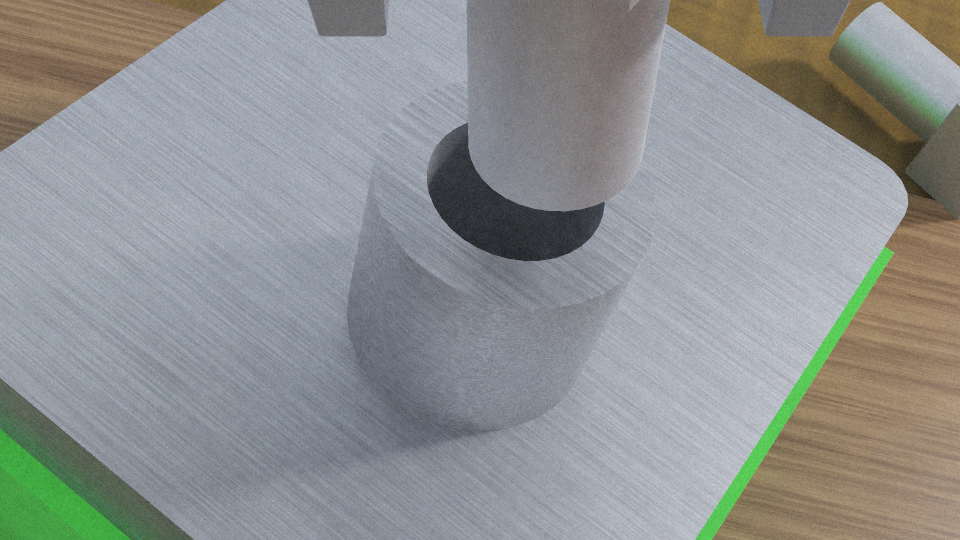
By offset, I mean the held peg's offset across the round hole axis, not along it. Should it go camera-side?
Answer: No.
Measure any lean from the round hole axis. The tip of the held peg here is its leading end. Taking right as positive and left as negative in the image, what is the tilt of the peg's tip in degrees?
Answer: 10.7°
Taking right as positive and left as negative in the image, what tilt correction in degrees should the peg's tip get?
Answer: -10.7°
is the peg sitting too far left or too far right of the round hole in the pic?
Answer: too far right
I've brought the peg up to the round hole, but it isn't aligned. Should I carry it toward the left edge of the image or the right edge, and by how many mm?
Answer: The left edge, 2.5 mm
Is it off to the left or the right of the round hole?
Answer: right
